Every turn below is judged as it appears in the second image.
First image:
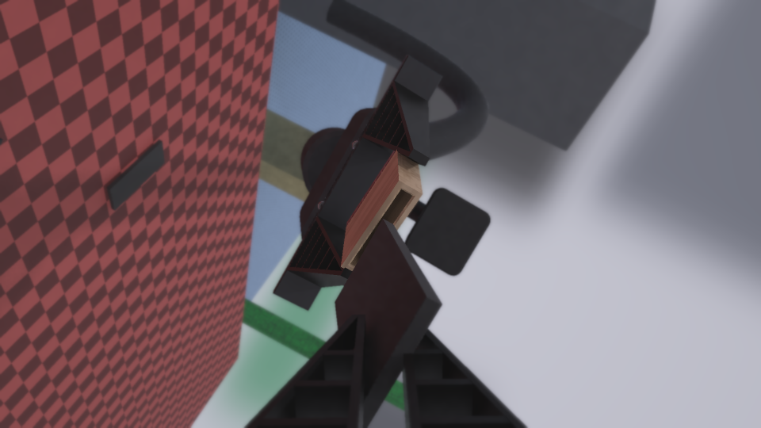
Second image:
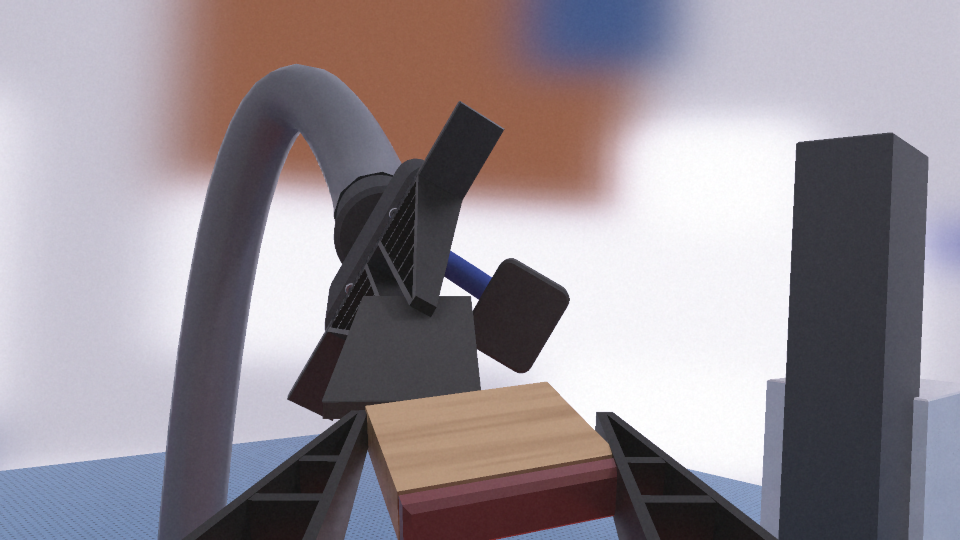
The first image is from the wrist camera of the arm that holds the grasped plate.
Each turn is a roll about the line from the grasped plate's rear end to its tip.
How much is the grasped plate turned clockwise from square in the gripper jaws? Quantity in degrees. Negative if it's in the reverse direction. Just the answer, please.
-31
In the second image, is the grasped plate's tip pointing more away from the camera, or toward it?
Toward
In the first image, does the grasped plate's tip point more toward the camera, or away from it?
Away
